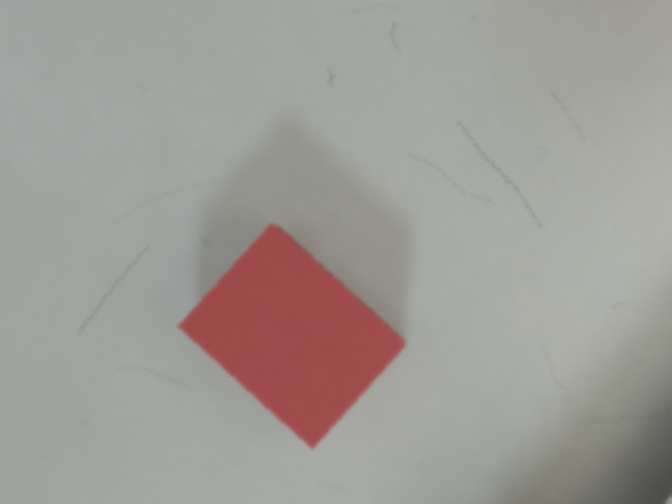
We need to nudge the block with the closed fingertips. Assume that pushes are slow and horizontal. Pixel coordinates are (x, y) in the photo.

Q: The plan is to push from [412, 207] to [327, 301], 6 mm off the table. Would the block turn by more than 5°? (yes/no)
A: no
